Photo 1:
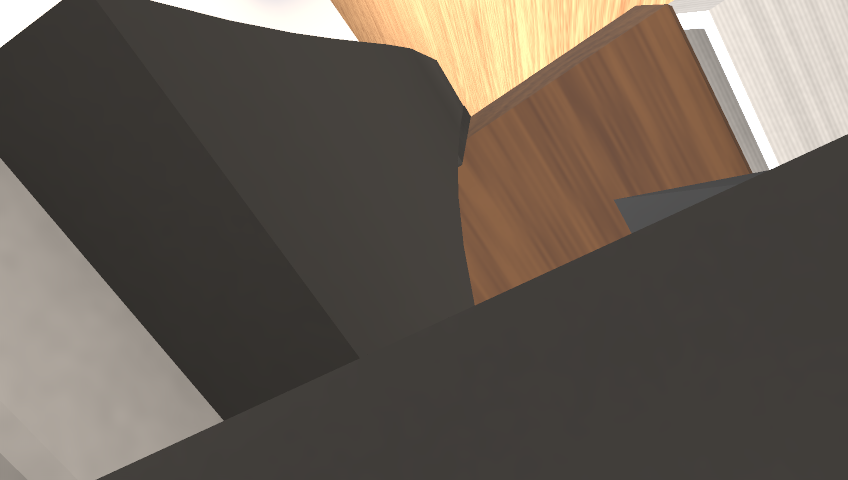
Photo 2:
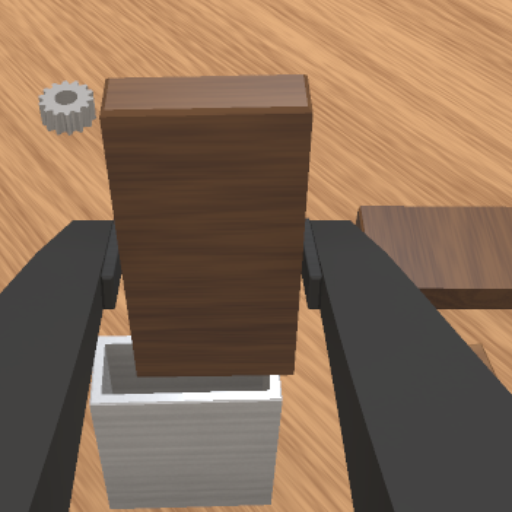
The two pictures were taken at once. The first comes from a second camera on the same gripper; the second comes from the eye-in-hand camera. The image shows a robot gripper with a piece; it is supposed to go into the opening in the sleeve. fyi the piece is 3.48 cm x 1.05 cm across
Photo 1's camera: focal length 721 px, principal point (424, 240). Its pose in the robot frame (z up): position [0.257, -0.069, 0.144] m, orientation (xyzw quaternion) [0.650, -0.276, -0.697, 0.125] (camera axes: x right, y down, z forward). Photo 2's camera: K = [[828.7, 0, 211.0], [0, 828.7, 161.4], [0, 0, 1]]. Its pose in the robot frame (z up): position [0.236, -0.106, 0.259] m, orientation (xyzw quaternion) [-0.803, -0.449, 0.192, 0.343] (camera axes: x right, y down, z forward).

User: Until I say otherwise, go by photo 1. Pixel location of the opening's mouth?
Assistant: (730, 136)
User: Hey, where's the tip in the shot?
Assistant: (704, 101)
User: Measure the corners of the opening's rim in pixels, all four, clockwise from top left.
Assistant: (659, 31), (704, 28), (803, 242), (752, 223)
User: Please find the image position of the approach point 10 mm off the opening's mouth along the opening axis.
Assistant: (677, 171)
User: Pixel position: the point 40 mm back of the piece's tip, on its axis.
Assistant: (488, 244)
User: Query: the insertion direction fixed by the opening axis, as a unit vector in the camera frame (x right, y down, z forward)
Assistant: [0.84, -0.55, 0.00]
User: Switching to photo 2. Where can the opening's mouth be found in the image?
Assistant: (185, 366)
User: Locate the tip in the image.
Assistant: (215, 358)
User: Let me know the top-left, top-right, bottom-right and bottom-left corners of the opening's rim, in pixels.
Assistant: (104, 344), (266, 340), (270, 390), (100, 394)
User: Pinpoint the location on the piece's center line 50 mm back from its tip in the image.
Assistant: (209, 200)
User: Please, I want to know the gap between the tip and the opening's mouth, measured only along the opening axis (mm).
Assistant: 1 mm
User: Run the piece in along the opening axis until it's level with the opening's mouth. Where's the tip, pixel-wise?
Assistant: (215, 360)
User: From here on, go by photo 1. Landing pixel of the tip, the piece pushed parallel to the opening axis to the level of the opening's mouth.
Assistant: (708, 98)
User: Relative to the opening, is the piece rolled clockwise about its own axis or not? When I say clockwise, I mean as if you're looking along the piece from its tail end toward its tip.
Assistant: Yes
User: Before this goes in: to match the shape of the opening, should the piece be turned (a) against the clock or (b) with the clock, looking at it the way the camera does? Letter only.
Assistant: a
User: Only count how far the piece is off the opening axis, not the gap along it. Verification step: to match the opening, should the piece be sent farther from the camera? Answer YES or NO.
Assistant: YES
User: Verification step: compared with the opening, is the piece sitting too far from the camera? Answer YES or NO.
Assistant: NO
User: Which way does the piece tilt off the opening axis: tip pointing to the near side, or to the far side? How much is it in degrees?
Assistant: Near side, 2 degrees
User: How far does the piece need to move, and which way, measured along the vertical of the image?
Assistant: 7 mm toward the bottom
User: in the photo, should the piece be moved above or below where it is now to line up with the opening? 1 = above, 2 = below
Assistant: 2
